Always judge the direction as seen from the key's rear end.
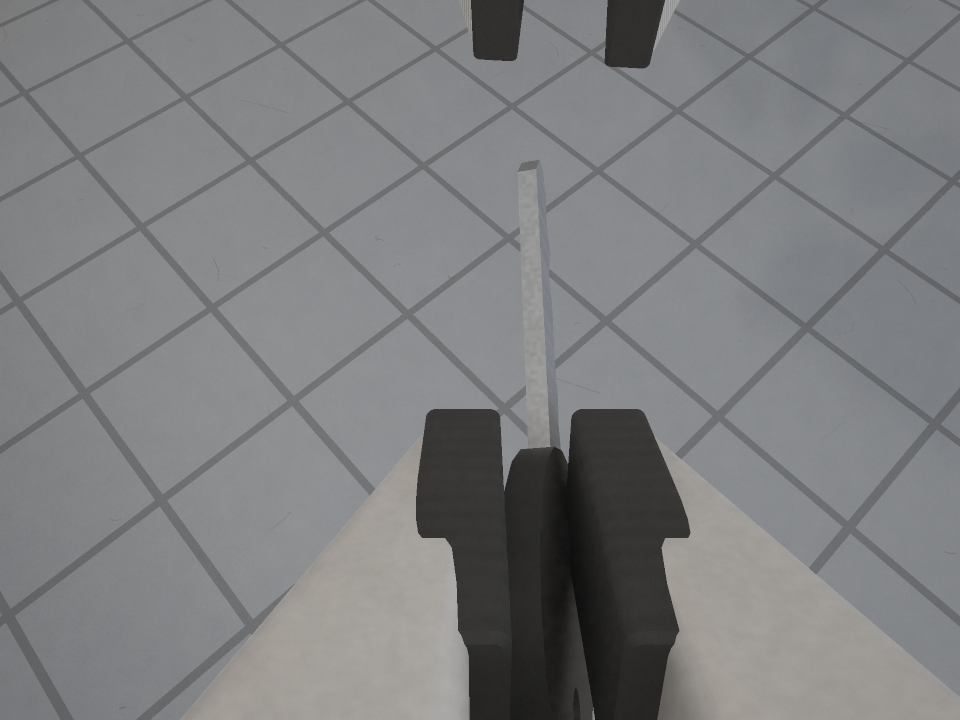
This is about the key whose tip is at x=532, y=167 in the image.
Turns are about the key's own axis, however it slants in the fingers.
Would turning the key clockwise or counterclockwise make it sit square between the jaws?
Clockwise
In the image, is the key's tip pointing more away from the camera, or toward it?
Away
